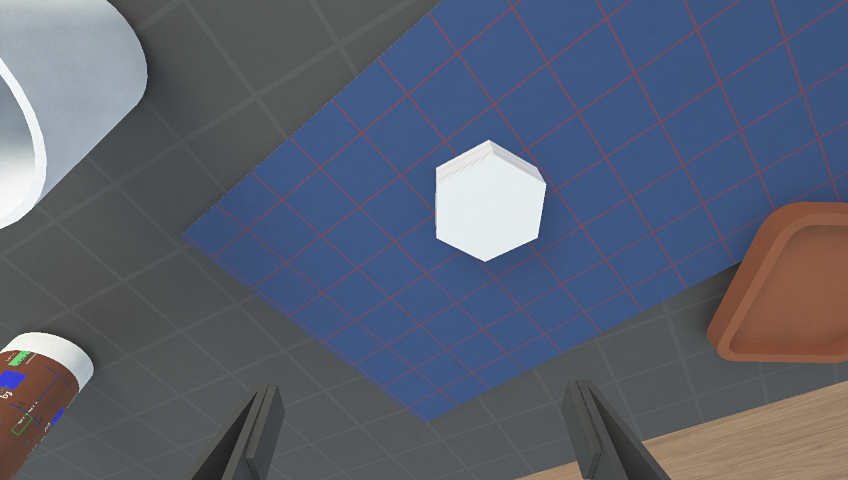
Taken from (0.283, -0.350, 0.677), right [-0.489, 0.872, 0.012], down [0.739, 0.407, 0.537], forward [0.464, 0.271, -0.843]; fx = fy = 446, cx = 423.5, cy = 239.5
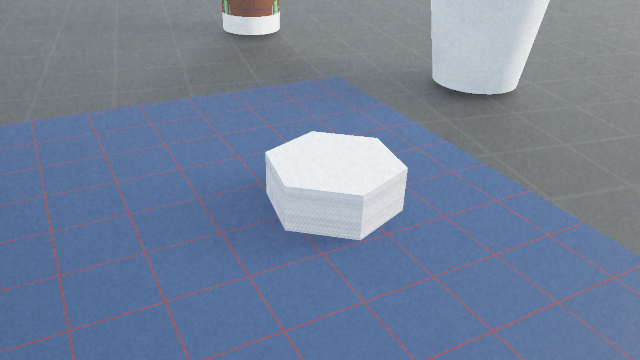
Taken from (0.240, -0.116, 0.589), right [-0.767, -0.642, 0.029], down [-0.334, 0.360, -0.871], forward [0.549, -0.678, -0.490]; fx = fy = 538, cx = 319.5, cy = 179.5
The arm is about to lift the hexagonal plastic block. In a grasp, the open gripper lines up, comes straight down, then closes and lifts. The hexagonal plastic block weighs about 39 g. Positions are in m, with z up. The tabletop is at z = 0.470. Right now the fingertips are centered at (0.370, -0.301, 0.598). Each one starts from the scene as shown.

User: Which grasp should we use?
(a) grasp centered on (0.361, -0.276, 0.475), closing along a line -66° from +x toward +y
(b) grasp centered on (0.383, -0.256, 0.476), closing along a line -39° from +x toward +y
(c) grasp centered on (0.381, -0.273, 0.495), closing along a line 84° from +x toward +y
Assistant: (a)

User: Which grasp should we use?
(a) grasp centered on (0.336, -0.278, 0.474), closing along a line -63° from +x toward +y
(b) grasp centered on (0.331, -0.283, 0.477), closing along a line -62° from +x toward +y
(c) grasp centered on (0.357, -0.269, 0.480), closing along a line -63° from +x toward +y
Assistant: (c)

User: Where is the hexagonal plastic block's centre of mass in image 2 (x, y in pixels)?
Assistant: (334, 181)

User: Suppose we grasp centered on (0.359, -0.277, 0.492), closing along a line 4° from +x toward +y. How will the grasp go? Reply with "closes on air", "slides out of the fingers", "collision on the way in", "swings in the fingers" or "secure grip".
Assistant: closes on air

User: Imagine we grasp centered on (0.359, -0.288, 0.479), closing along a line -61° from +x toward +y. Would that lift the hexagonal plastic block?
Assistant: No.

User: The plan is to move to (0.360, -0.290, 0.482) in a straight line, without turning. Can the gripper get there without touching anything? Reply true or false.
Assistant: false

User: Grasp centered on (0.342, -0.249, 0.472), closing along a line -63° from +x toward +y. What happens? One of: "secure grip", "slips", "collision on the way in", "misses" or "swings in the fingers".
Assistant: collision on the way in

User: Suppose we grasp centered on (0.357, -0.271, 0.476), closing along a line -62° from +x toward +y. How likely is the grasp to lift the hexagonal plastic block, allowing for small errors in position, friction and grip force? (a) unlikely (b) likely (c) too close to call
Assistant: b
